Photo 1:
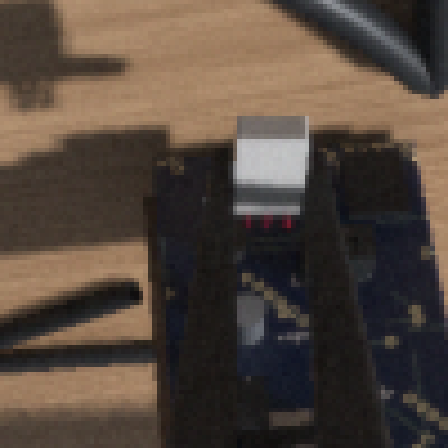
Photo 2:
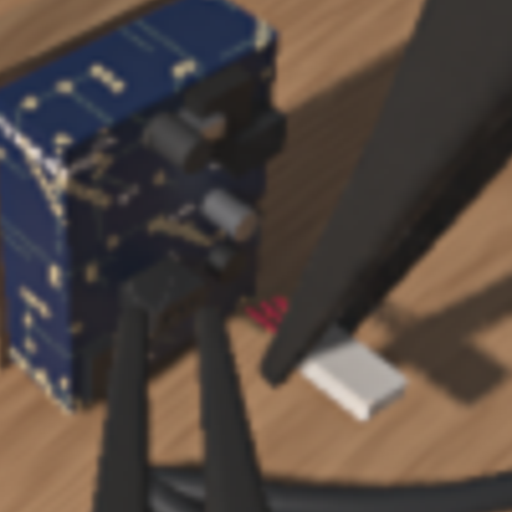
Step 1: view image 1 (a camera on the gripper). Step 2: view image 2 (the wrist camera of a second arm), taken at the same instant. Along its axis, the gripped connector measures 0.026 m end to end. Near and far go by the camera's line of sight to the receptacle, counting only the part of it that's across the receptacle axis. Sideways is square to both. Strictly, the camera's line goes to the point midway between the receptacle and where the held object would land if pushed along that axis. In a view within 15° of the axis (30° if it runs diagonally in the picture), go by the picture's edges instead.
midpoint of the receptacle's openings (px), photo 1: (338, 242)
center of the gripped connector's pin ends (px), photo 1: (266, 225)
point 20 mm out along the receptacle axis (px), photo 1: (351, 172)
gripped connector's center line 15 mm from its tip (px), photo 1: (269, 172)
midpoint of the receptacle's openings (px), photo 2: (180, 310)
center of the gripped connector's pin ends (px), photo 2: (262, 304)
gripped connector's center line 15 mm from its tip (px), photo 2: (332, 358)
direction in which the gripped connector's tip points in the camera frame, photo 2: [-0.64, -0.54, 0.55]
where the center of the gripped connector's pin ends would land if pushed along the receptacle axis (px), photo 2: (231, 279)
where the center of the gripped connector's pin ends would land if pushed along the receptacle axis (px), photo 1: (264, 248)

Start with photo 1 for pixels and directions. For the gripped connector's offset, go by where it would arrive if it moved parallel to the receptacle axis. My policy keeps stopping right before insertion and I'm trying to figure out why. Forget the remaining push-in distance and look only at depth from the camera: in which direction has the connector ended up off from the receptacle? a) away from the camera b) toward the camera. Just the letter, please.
b

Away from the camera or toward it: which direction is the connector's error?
Toward the camera.

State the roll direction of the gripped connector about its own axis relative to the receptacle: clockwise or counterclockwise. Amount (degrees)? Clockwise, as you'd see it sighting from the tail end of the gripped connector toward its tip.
Can't tell exactly from this view: somewhere between 12.0 degrees clockwise and 16.0 degrees counterclockwise. A closer look or another angle would help.

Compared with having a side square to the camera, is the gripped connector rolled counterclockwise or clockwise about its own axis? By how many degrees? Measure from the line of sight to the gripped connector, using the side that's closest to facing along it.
Hard to tell from this view: probably between 1.0 degrees clockwise and 27.0 degrees counterclockwise. I'd look again from closer, or from another side.

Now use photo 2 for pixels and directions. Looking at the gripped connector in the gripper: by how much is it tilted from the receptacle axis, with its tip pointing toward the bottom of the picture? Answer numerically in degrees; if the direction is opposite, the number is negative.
0.6

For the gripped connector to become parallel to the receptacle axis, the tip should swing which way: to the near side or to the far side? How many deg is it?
0.9 degrees to the near side

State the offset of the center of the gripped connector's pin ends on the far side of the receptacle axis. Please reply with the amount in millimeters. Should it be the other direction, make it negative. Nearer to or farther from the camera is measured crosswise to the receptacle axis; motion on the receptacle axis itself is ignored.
6.1

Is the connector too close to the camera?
No.
